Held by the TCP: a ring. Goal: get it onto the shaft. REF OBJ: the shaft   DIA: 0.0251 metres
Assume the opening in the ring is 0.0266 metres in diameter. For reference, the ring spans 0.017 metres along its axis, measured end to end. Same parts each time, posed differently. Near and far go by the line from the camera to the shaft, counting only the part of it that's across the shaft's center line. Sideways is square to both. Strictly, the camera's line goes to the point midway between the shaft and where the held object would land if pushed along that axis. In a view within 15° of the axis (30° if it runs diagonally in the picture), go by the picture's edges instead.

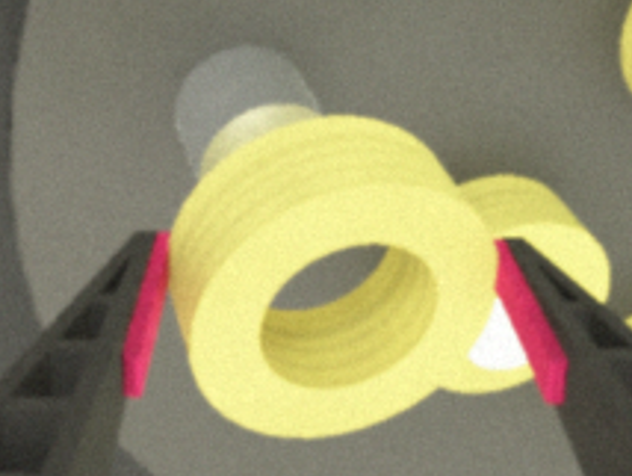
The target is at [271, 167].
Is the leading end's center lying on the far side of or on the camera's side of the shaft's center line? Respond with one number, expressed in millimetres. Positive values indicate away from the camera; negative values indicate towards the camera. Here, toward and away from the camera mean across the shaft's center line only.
0

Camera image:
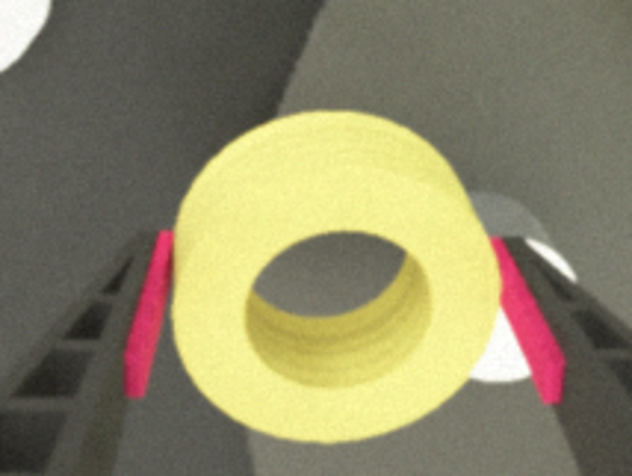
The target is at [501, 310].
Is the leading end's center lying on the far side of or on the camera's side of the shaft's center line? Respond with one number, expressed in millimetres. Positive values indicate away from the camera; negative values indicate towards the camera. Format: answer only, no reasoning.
-21

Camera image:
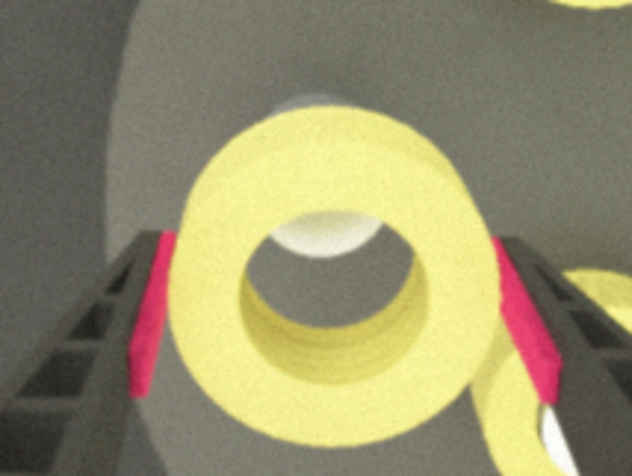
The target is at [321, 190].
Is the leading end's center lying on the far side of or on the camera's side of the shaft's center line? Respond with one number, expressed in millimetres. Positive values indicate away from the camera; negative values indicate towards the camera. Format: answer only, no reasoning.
0

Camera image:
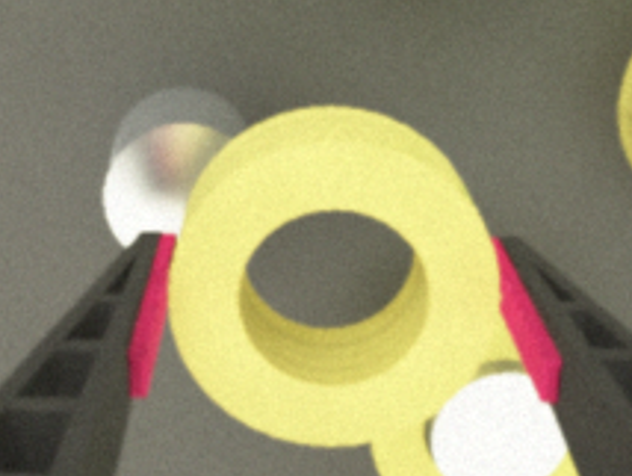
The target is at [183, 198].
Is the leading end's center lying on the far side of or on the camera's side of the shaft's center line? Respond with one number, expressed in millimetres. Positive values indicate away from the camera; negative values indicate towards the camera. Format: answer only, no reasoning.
8

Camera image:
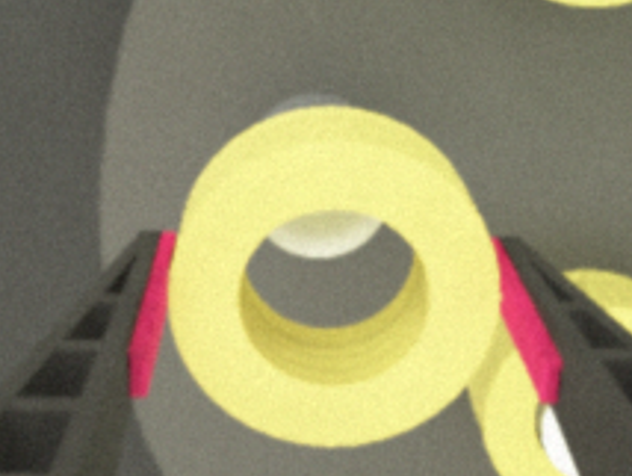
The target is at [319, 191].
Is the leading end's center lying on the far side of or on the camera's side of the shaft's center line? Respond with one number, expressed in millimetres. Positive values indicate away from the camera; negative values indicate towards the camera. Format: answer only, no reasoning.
0

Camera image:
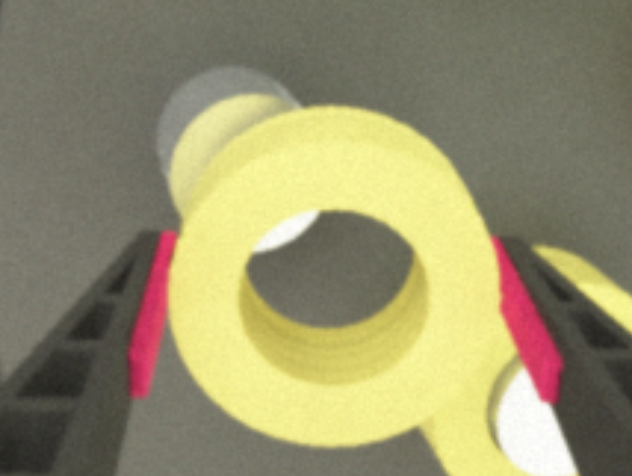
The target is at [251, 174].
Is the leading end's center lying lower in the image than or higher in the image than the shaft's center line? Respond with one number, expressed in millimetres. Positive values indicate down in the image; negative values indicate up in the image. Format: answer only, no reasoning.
11

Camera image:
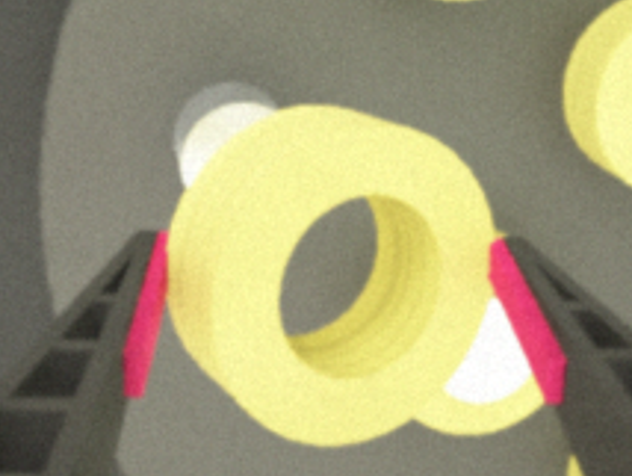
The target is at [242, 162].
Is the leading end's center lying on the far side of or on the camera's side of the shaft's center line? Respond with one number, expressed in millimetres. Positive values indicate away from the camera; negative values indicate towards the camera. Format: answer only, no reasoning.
-2

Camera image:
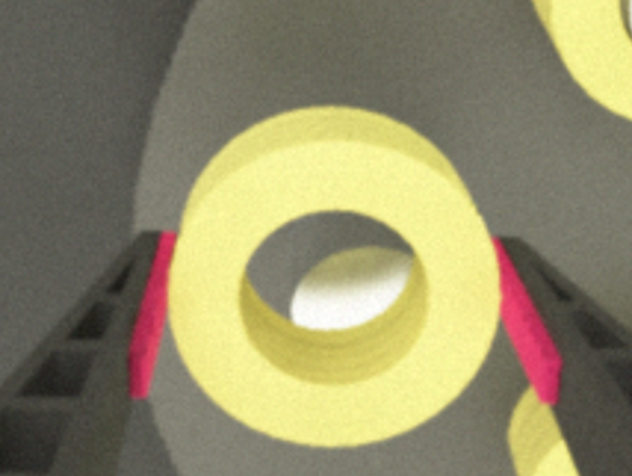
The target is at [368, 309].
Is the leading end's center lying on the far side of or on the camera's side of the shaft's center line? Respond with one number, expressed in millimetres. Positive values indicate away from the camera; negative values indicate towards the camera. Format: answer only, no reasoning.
-17
